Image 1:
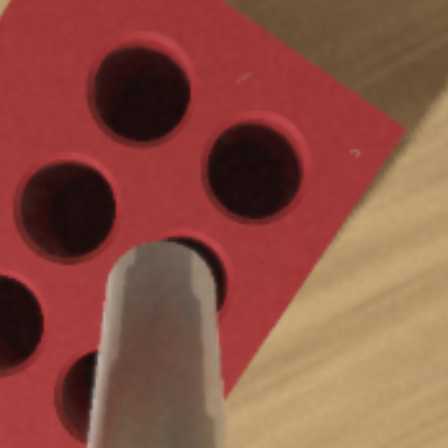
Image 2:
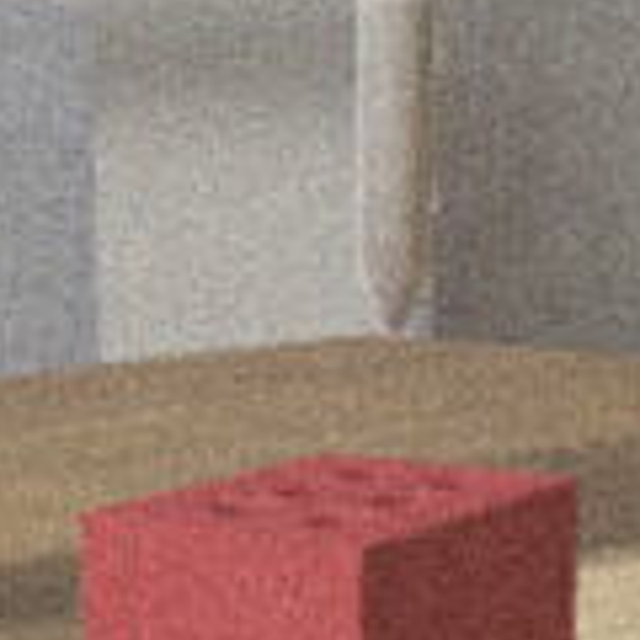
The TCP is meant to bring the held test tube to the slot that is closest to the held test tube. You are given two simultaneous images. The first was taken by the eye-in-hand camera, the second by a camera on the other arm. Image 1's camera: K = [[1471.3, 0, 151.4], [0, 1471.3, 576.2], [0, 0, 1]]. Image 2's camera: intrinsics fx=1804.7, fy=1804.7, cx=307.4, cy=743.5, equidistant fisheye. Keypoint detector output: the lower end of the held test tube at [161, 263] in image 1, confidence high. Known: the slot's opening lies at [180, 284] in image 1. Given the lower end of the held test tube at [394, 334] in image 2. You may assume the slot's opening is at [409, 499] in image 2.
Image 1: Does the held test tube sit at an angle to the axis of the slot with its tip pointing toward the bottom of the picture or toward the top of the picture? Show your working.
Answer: Tip at [161, 263]
30 mm back along its center line: [159, 358]
If it were straight, that would be at [155, 265]
The difference has a component of 93.8 px toward the bottom of the picture
At about 10.28 px/mm, that's 93.8 / 10.28 = 9.1 mm
Its rear end leans asin(9.1 / 30) = 18° that way, so its tip points toward the top of the picture
Answer: Up

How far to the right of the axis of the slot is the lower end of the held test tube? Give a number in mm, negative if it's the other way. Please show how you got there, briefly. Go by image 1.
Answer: Tip at [161, 263], slot at [180, 284]
Gap along the axis ≈ 26.2 mm
Pushed straight in, it lands at [165, 261]
Its miss has a component of 15.3 px to the left
Scale that way ≈ 7.4 px/mm
Offset = 15.3 / 7.4 = 2.1 mm
Answer: -2.1

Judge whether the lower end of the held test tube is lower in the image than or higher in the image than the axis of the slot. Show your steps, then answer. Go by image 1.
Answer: Tip at [161, 263], slot at [180, 284]
Gap along the axis ≈ 26.2 mm
Pushed straight in, it lands at [165, 261]
Its miss has a component of 22.5 px toward the top of the picture
Scale that way ≈ 7.55 px/mm
Offset = 22.5 / 7.55 = 3.0 mm
Answer: Higher
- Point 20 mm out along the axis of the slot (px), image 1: [179, 287]
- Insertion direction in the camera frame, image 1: [0.03, -0.21, 0.98]
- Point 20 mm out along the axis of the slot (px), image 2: [408, 375]
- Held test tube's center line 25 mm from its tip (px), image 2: [396, 185]
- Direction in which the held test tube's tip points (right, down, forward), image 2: [0.01, 0.81, 0.59]
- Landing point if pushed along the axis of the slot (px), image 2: [395, 496]
